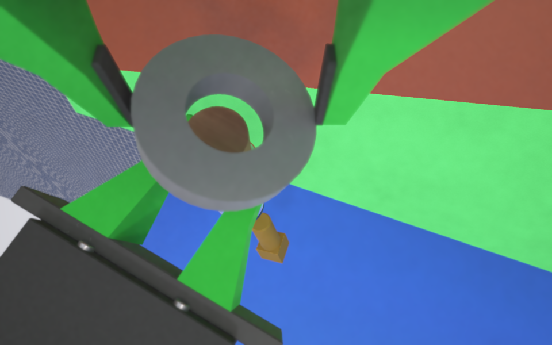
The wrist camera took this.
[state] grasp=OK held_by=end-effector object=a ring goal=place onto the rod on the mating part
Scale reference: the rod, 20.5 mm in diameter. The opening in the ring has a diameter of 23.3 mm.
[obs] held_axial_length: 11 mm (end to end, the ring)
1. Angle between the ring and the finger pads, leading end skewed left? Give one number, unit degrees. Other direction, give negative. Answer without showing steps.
+16
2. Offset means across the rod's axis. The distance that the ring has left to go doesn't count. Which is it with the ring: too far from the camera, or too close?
Too close to the camera, 3 mm.
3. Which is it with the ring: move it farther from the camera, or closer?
Move it farther from the camera, 3 mm.
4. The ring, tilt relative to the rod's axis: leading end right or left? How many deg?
16 deg left
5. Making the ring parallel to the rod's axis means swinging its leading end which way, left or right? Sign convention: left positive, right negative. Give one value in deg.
-16
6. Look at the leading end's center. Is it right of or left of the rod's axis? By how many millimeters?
3 mm right
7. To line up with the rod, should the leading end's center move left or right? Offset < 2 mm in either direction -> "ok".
left
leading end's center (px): (224, 129)
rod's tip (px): (216, 135)
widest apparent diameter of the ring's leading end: 170 px
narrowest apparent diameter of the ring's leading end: 149 px
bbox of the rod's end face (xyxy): [183, 106, 248, 166]
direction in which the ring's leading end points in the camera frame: [-0.29, 0.32, 0.90]
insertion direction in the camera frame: [-0.01, 0.31, 0.95]
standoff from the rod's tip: 8 mm
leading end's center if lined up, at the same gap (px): (211, 124)
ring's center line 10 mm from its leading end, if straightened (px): (219, 113)
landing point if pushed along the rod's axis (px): (227, 140)
